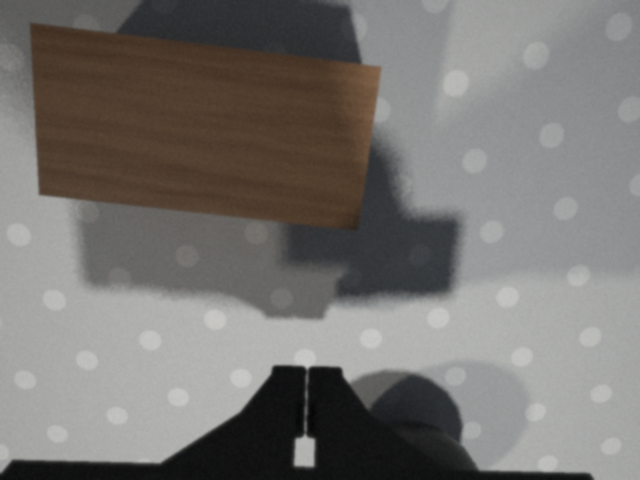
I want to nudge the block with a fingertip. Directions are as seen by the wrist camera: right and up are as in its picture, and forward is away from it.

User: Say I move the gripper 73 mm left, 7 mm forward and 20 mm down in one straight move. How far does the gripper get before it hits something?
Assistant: All the way

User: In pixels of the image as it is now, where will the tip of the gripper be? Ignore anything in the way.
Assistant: (51, 445)

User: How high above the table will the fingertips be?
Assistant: 28 mm
